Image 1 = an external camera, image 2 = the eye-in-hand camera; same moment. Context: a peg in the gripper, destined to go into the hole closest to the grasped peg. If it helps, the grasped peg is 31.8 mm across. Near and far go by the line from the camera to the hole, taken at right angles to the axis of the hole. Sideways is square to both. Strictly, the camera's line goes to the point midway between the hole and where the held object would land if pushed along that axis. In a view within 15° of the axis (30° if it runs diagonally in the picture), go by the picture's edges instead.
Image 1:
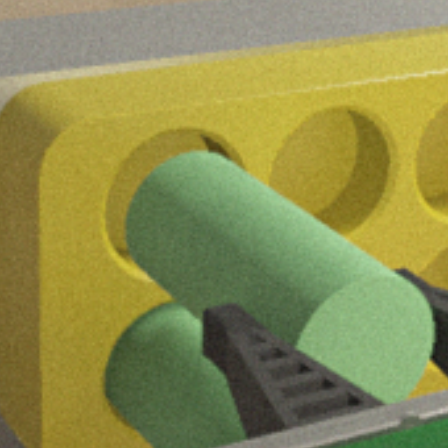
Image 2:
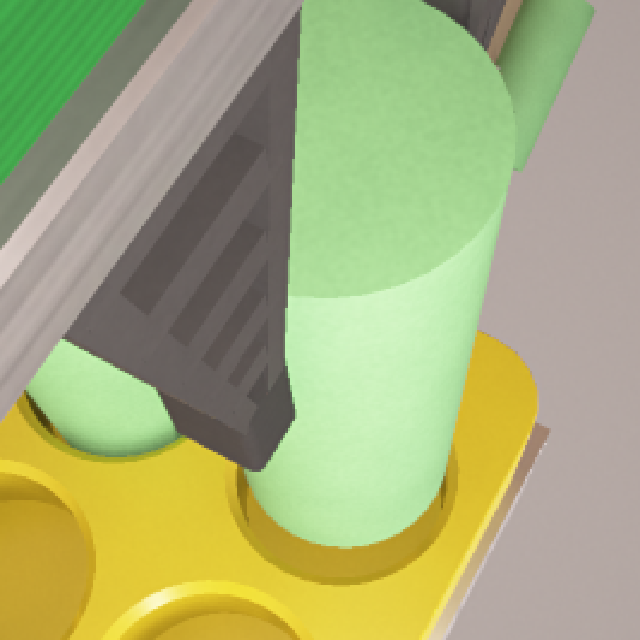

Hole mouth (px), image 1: (176, 205)
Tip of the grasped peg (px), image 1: (189, 218)
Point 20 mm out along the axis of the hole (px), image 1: (216, 236)
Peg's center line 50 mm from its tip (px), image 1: (300, 304)
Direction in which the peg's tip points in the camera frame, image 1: [-0.51, -0.30, 0.81]
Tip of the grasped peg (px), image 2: (345, 447)
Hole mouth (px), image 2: (341, 470)
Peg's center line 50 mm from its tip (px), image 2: (335, 278)
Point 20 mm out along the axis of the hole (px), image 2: (338, 423)
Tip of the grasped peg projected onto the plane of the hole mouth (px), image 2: (346, 466)
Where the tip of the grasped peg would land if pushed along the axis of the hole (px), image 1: (172, 205)
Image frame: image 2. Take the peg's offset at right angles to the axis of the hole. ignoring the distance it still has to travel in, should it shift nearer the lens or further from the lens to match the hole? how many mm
nearer the lens, 0.7 mm
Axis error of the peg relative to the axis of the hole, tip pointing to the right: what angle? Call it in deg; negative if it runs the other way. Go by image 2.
0
